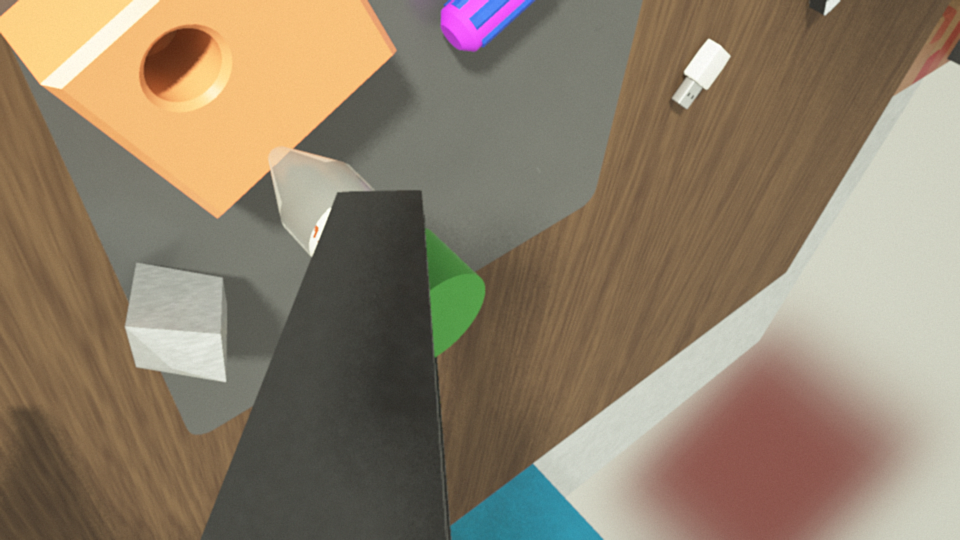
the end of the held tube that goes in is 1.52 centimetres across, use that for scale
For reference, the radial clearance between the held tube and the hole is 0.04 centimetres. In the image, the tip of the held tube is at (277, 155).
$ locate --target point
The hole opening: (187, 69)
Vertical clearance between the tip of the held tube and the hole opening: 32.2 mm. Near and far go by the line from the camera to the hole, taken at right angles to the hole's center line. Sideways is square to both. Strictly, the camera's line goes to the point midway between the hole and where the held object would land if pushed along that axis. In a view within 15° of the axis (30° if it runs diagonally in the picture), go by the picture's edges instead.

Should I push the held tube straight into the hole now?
No. Move the held tube 1.1 mm left. Then push it straight in.
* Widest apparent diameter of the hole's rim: 82 px
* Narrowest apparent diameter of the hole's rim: 70 px
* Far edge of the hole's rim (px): (210, 93)
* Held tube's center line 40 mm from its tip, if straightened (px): (414, 296)
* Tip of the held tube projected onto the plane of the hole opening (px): (192, 67)
